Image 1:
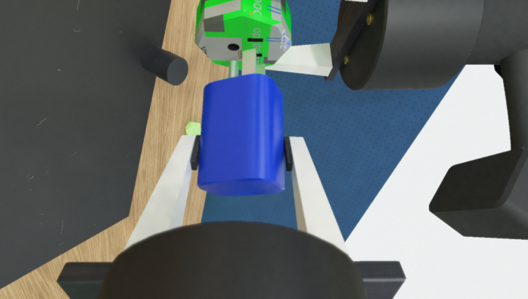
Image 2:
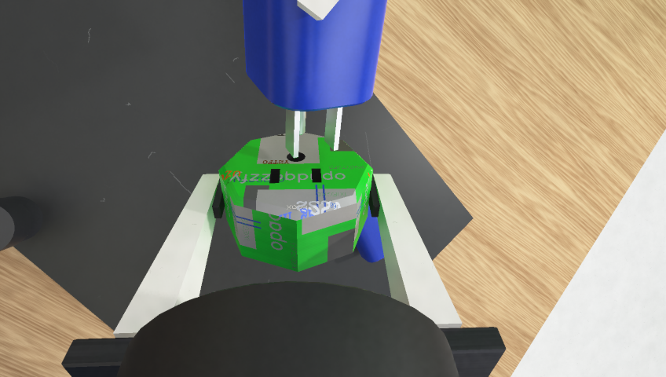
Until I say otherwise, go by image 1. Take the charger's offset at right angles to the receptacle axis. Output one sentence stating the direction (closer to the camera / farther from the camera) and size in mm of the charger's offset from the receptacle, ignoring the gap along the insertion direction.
The charger is 2.9 mm closer to the camera.

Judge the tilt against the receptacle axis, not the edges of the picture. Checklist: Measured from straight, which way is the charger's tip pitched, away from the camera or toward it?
The tip is pitched 3° away from the camera.

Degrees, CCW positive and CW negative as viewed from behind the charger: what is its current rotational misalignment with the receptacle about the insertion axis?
23°
